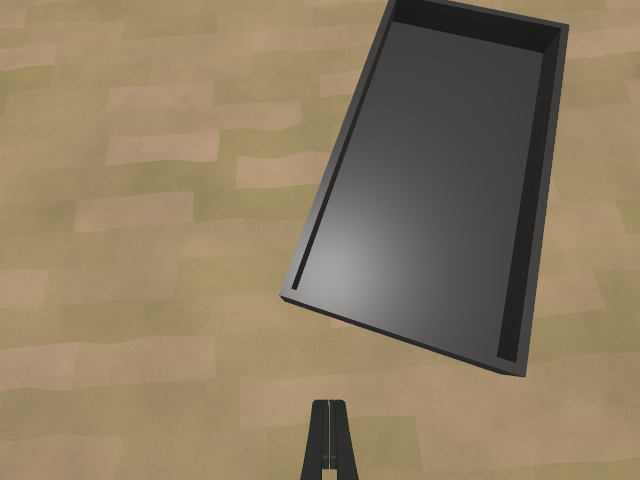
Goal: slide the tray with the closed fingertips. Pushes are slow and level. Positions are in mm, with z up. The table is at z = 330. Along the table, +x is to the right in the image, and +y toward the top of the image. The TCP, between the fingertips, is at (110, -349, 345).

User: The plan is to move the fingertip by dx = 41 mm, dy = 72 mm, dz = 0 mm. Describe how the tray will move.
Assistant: It slides along with almost no turn.

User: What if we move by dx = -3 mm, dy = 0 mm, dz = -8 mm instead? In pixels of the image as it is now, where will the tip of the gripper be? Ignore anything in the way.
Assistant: (320, 401)

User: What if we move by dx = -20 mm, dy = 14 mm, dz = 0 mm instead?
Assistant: (277, 365)
